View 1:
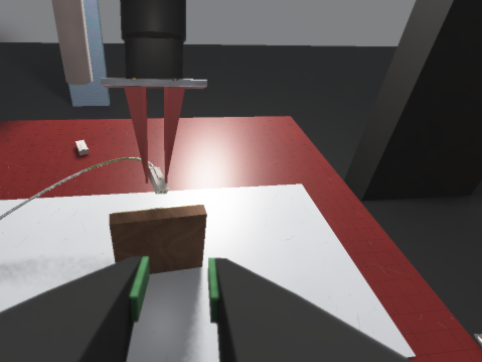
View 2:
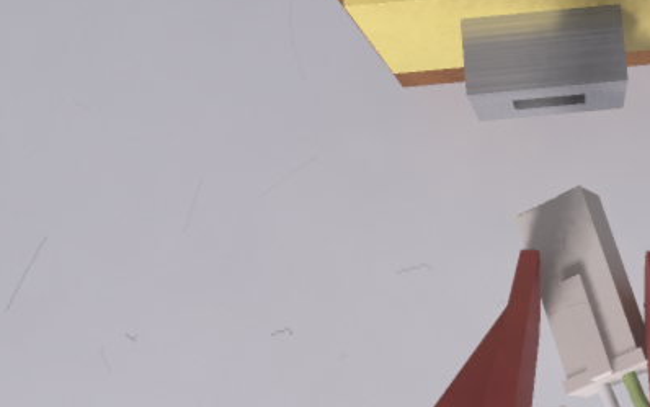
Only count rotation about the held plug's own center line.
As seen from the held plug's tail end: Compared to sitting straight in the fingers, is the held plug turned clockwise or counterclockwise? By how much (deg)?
counterclockwise, 26 deg

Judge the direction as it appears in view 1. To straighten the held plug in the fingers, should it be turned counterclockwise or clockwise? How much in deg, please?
counterclockwise, 26 deg

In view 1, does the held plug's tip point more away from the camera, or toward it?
toward
